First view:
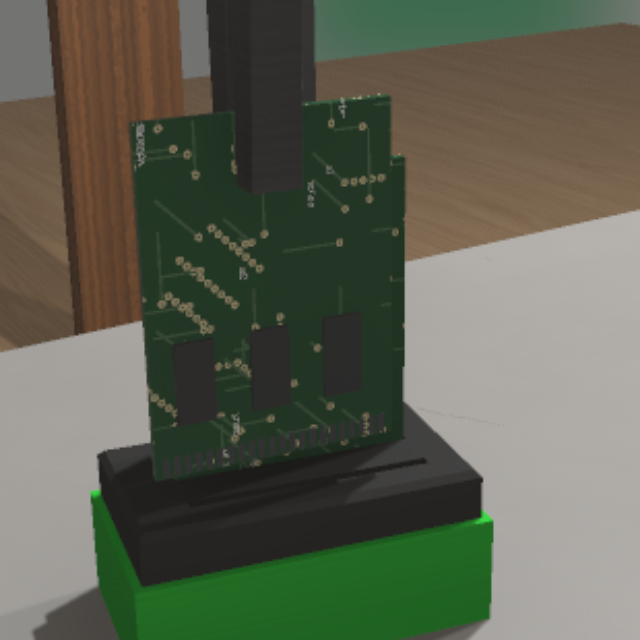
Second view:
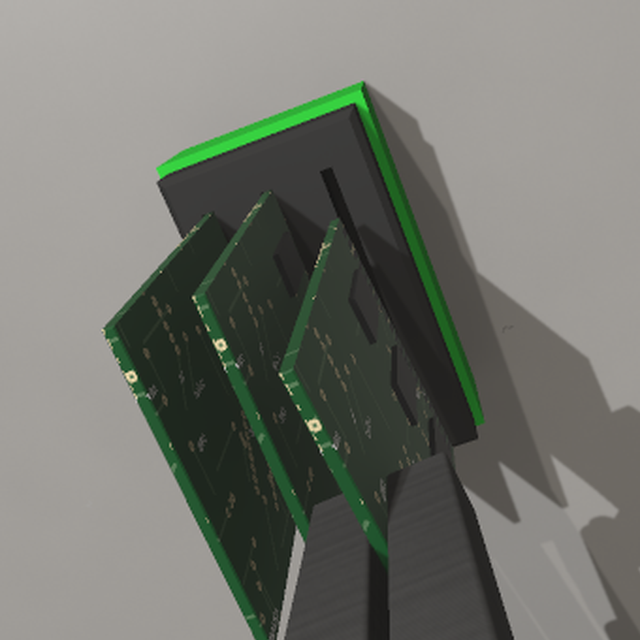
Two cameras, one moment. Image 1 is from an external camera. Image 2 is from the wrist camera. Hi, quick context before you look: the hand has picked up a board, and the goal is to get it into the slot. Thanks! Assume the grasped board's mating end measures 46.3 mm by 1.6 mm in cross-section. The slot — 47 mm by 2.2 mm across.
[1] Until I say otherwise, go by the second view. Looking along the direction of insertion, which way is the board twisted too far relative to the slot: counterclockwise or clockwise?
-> counterclockwise
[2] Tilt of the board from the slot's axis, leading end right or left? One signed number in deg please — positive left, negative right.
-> -1
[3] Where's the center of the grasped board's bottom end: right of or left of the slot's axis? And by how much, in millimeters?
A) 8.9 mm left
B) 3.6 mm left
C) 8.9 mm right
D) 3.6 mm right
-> D
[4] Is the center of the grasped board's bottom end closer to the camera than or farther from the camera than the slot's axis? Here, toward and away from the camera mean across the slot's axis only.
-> Farther
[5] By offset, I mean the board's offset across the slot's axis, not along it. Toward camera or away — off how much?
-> 6.0 mm away from the camera.
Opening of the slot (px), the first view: [311, 481]
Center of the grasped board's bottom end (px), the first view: [276, 453]
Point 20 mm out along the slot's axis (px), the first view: [309, 382]
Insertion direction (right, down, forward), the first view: [0.02, 0.94, 0.35]
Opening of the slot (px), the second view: [374, 291]
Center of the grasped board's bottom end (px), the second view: [394, 338]
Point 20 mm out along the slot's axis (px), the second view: [372, 331]
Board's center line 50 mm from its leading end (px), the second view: [390, 494]
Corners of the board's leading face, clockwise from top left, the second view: [331, 223], [340, 219], [452, 445], [444, 449]
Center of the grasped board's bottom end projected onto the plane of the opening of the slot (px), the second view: [394, 323]
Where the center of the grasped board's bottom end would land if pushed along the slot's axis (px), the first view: [278, 491]
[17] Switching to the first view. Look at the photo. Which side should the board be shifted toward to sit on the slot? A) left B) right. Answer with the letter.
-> B
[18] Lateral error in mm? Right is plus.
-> -6.1 mm
